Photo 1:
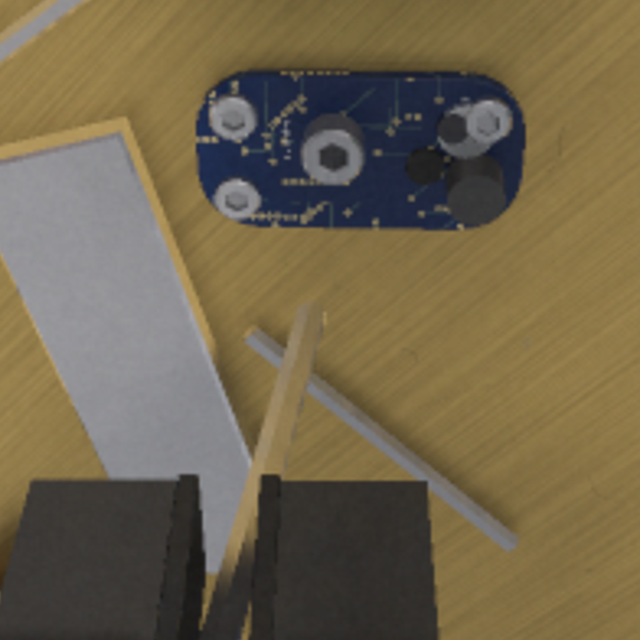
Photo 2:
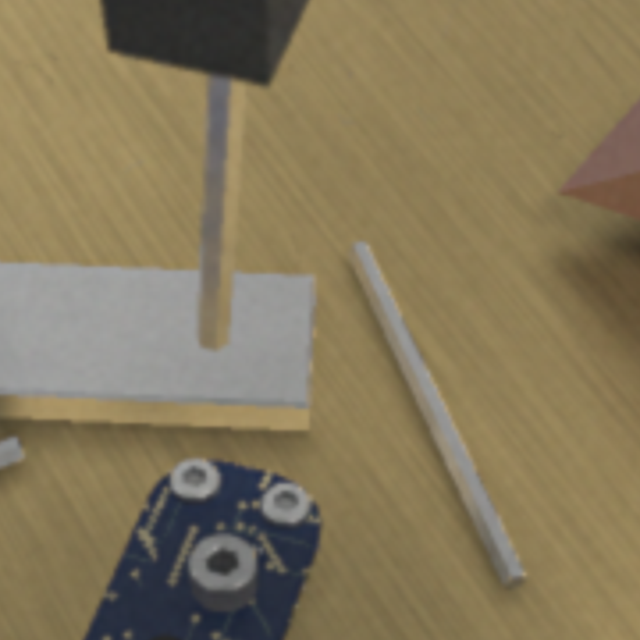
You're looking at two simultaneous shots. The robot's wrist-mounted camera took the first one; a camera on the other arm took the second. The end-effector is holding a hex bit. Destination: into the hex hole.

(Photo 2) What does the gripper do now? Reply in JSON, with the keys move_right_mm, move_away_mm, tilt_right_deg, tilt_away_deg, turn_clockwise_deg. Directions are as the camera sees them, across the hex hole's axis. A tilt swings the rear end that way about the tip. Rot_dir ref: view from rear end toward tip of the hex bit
{"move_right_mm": -0.4, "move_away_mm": -1.1, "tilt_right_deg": -5, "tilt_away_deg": -4, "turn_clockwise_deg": 0}
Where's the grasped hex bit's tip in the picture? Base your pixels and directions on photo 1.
(312, 312)
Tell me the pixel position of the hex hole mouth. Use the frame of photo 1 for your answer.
(332, 159)
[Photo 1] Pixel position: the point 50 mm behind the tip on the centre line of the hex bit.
(223, 628)
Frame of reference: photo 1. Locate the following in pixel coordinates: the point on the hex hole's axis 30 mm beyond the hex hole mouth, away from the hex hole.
(324, 282)
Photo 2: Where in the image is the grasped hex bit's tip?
(212, 341)
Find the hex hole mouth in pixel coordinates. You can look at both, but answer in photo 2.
(222, 560)
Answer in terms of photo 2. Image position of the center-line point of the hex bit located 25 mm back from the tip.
(224, 109)
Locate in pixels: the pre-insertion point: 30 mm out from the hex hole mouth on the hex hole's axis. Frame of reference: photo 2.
(211, 391)
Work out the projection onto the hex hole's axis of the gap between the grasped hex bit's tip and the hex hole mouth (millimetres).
36 mm
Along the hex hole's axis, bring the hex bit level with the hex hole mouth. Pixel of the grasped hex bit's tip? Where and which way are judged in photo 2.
(225, 552)
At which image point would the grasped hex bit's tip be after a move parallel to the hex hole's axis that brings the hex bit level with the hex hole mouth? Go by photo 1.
(323, 159)
